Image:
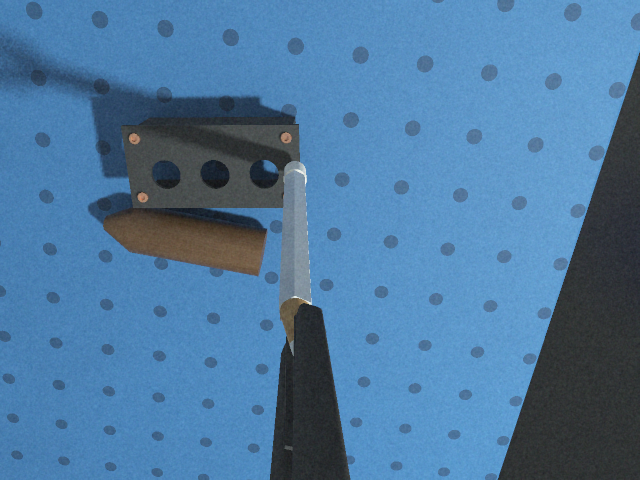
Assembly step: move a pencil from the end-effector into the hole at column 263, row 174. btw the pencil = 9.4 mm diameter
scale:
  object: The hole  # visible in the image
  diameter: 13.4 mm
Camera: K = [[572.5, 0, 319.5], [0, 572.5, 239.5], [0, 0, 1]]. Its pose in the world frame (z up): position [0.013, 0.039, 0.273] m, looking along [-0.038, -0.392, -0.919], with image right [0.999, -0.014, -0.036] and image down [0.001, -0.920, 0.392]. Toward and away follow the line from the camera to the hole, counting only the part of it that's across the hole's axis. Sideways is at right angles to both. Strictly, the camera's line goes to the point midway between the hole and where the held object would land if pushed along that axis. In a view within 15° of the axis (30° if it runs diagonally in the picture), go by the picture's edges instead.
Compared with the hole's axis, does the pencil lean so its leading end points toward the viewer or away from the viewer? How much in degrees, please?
1° toward
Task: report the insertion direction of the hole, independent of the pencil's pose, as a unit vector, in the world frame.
[0.00, 0.00, -1.00]
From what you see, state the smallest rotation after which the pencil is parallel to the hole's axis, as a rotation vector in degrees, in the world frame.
[-2, -4, 0]
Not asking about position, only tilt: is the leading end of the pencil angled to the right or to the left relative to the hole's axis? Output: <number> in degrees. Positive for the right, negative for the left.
-5
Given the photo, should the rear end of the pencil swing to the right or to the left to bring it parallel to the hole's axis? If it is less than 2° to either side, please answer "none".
Left
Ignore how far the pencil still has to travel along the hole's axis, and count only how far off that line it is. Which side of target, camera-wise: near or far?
Near.
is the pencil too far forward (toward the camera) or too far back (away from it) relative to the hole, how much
too far forward, 9.1 mm
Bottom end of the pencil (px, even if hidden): x=295, y=170
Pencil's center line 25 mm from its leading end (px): x=295, y=191
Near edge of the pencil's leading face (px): x=297, y=163
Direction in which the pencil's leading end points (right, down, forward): [-0.04, -0.43, 0.90]
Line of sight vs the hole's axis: 18°
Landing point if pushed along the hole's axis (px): x=296, y=165
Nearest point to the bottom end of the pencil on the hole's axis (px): x=261, y=180
